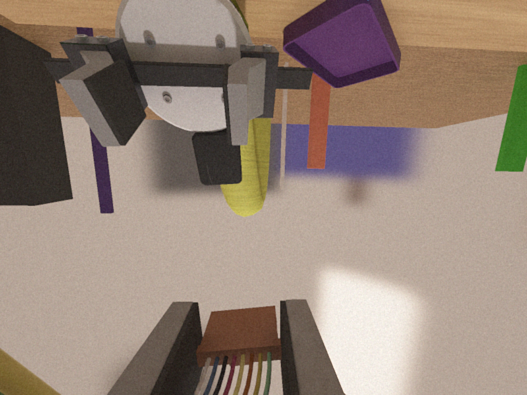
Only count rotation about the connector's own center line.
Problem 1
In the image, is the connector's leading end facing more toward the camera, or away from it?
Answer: away

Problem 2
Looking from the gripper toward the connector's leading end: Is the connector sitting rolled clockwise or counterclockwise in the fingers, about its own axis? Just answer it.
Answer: counterclockwise

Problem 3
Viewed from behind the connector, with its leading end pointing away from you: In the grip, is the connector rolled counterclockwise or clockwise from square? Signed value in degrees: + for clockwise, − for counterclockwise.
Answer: -5

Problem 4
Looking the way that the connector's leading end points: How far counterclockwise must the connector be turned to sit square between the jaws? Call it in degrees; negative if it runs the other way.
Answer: -5
